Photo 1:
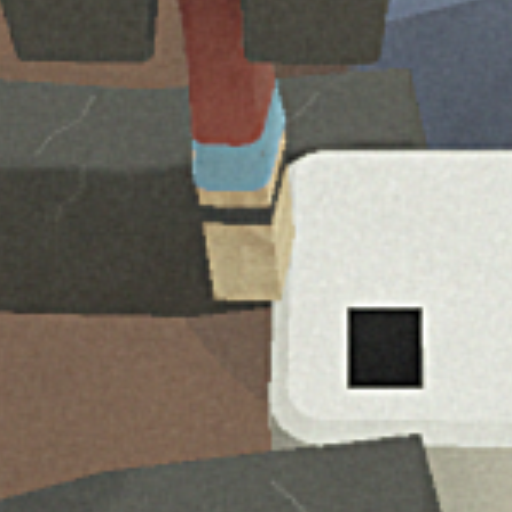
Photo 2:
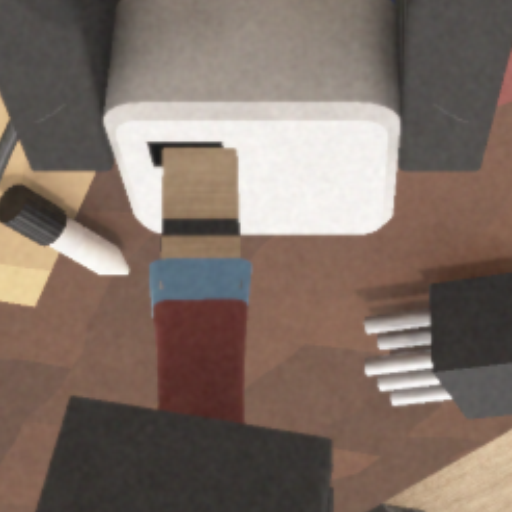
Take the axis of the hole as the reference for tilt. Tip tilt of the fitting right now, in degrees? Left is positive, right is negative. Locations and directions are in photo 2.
+3°
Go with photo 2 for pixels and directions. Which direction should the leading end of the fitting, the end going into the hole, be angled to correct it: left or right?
right
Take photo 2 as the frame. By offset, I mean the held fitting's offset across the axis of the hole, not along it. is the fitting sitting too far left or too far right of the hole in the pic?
too far right
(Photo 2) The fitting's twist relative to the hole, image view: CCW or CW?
CW
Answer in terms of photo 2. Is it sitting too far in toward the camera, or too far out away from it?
Too far in toward the camera
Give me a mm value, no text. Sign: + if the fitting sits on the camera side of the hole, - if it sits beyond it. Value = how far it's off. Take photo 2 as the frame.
11
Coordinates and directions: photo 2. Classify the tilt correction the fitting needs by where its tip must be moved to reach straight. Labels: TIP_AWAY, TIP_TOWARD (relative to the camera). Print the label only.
TIP_TOWARD
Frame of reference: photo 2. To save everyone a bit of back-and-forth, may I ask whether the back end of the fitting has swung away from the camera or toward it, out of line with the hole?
Toward
